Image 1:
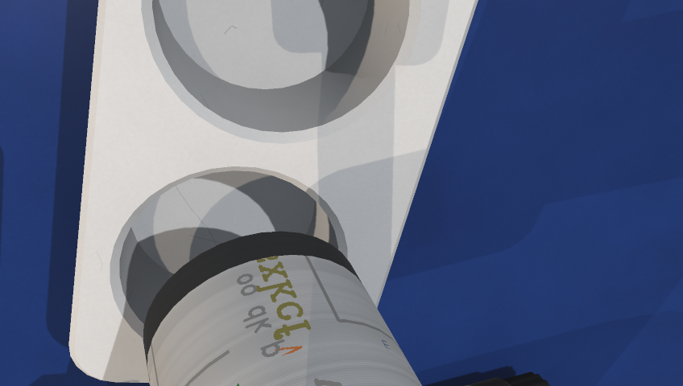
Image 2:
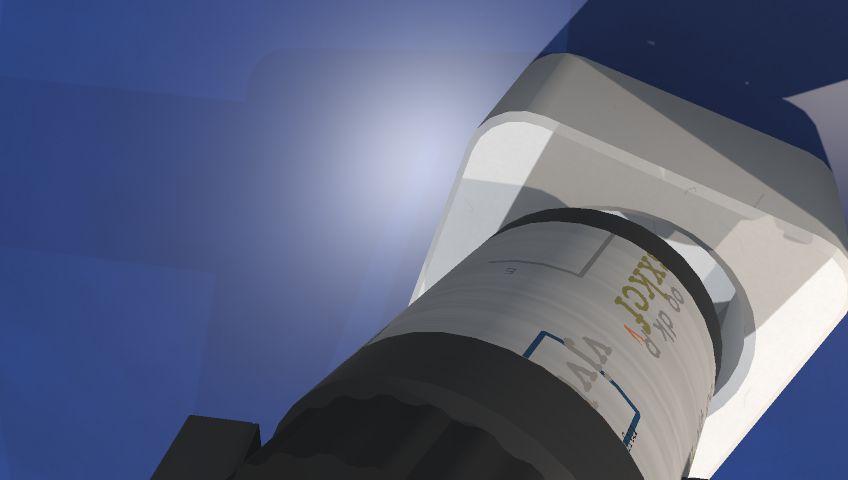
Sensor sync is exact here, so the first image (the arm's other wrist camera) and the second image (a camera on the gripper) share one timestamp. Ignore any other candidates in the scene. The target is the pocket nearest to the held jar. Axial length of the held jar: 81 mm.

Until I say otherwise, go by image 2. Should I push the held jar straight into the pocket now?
Not yet. Tilt the held jar's back end 8° right and 7° to the far side, pivoting on its leading end. Move the held jar 4.0 mm right and 5.5 mm to the far side. Then push it straight in.
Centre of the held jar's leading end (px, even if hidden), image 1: (254, 313)
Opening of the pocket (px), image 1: (234, 272)
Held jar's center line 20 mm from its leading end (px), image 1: (277, 378)
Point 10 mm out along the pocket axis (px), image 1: (237, 297)
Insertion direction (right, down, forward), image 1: [-0.23, -0.45, 0.86]
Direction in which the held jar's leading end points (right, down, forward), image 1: [-0.35, -0.54, 0.76]
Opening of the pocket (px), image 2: (605, 329)
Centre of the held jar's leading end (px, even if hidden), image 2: (584, 329)
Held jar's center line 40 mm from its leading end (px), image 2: (509, 441)
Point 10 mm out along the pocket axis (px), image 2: (597, 358)
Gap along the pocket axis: 9.7 mm
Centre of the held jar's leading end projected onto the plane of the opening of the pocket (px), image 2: (592, 302)
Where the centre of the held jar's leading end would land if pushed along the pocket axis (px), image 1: (250, 290)
